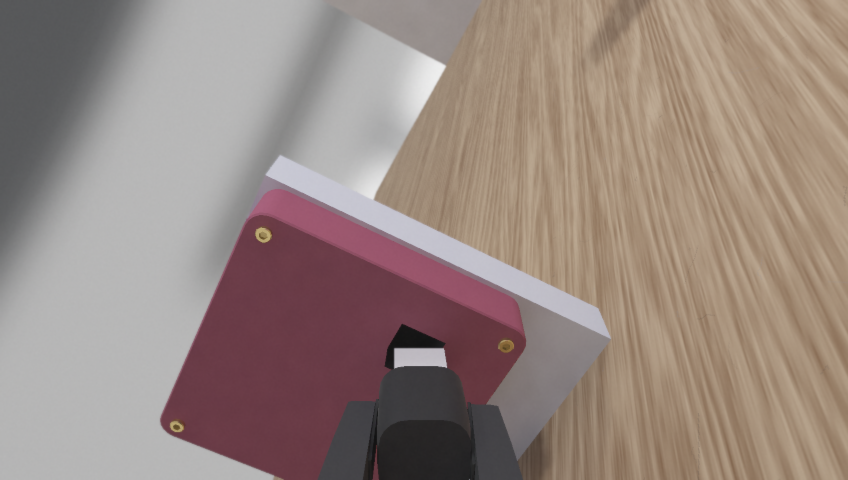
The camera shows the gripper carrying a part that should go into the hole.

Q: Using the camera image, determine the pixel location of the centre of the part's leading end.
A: (418, 373)
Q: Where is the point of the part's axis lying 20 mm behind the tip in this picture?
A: (421, 413)
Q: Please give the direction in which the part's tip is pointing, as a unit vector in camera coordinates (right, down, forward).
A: [-0.03, -0.26, 0.97]
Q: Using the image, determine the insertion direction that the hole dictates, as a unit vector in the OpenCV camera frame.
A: [0.03, -0.42, 0.91]
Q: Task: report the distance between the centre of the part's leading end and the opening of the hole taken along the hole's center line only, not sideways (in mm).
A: 5 mm
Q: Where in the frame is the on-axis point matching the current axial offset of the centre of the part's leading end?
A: (410, 365)
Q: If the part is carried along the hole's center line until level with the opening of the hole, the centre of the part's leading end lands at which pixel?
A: (419, 361)
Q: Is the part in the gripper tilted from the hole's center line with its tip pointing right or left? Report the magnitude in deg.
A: Left, 3 degrees
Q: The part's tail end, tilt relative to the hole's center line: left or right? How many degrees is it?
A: Right, 3 degrees
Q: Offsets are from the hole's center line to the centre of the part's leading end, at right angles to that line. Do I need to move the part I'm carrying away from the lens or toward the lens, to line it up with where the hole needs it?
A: I need to move it toward the lens.
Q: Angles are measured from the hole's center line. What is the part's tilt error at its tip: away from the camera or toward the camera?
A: The tip is off by 10° away from the camera.
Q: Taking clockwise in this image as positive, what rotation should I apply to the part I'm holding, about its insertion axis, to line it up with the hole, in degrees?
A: +26°
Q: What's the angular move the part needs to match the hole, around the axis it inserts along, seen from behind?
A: 26 degrees clockwise
